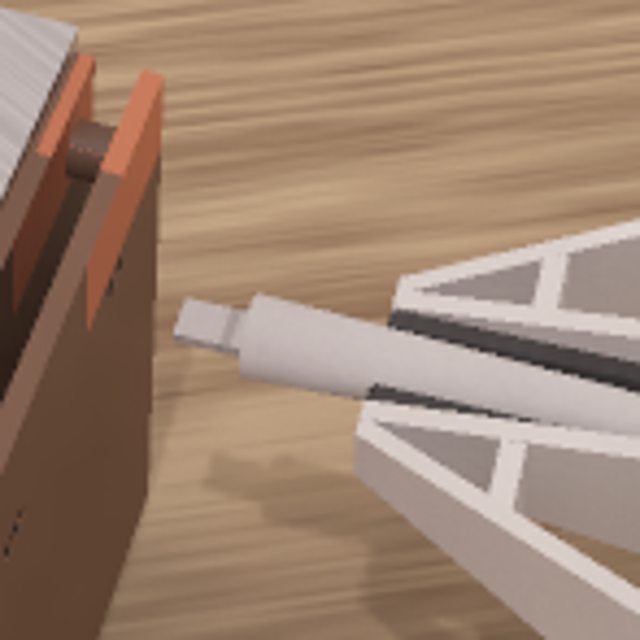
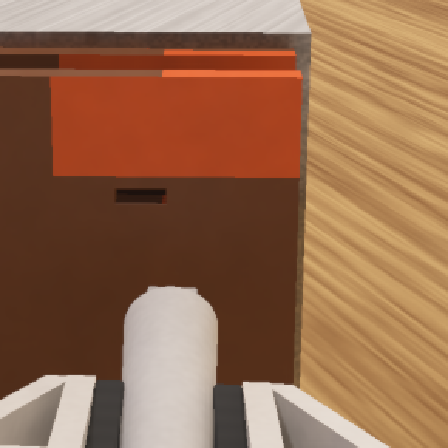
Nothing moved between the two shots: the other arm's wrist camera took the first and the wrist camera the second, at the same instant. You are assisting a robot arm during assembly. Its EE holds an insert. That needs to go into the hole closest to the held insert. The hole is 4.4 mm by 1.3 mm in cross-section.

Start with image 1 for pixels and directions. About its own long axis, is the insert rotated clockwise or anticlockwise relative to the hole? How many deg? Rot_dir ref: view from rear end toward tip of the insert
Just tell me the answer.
2 degrees clockwise

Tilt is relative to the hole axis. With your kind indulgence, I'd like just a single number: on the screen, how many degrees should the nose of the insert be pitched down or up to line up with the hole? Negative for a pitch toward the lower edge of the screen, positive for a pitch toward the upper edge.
+3°

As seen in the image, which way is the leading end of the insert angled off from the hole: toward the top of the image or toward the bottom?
bottom

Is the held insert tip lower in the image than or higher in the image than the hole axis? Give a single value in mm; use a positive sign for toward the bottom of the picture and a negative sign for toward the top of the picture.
2

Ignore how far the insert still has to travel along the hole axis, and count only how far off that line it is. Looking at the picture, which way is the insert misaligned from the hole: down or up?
Down

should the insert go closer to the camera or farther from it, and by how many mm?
closer to the camera, 7 mm

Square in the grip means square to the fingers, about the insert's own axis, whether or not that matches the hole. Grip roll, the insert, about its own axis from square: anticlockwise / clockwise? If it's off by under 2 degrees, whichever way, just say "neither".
neither

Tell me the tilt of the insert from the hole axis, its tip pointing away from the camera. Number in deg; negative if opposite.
4

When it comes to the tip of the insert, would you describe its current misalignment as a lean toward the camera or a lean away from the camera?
Away

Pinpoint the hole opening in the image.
(114, 280)

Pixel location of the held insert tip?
(179, 319)

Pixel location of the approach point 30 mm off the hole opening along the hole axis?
(469, 379)

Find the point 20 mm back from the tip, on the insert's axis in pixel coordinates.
(411, 372)

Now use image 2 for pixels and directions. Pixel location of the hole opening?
(140, 196)

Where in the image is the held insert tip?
(172, 292)

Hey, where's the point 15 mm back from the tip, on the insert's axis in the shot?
(168, 382)

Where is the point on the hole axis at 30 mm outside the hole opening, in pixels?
(120, 401)

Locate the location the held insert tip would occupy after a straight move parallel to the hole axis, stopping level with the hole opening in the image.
(173, 263)

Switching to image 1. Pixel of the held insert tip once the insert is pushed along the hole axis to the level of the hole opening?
(122, 303)

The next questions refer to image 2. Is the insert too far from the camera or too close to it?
Too far from the camera, by 6 mm.
